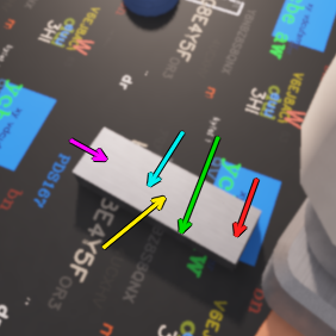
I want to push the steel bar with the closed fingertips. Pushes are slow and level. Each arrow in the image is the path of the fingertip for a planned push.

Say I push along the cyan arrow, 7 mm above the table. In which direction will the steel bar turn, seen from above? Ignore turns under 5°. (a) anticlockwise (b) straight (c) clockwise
a
